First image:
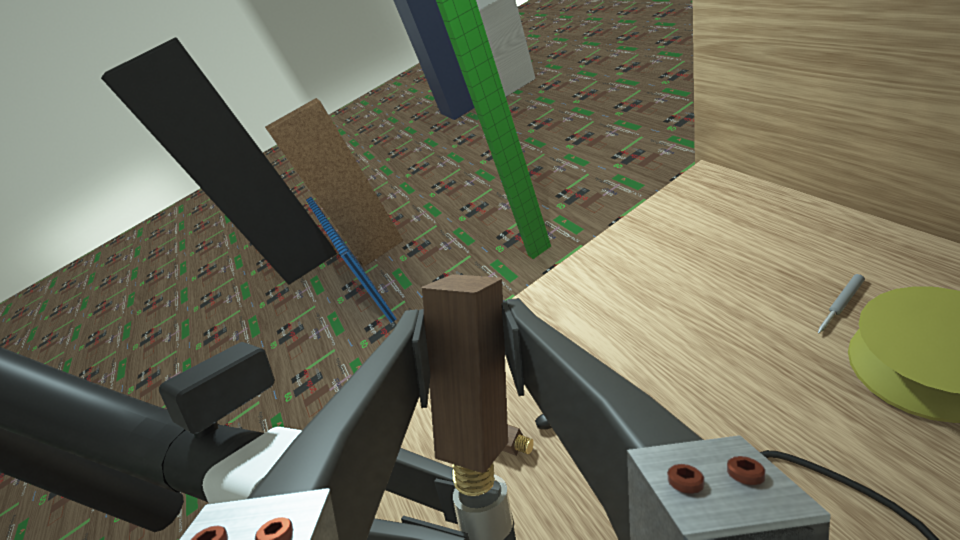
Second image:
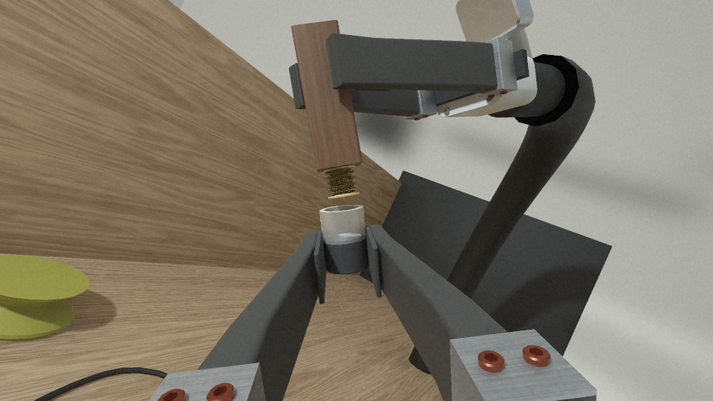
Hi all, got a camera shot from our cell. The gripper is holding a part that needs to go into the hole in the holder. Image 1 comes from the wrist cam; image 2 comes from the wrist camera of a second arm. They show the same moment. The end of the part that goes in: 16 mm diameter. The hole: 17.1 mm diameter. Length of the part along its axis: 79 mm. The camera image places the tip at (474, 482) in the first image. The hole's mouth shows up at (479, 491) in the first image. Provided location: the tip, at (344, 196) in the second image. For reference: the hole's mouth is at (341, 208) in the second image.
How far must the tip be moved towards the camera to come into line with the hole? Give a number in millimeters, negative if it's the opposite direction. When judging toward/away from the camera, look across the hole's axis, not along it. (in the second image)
-0.3
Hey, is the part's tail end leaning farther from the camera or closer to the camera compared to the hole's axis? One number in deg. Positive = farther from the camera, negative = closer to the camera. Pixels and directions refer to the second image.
5
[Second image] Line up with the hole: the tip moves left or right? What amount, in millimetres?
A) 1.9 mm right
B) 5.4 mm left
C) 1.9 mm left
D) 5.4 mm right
C
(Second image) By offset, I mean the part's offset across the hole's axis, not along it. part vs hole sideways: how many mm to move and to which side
1.9 mm, left
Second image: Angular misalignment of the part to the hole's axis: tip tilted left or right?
Right
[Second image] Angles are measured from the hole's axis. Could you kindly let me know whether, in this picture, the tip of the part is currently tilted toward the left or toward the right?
The tip is tilted toward the right.
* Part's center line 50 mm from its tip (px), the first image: (467, 361)
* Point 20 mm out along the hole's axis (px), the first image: (471, 446)
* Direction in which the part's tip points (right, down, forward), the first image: [0.05, 0.98, 0.21]
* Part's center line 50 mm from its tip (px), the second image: (325, 94)
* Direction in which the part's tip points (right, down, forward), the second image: [0.17, 0.98, 0.03]
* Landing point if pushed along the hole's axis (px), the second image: (345, 208)
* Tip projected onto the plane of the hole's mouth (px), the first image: (476, 495)
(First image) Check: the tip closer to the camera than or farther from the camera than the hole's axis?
Closer
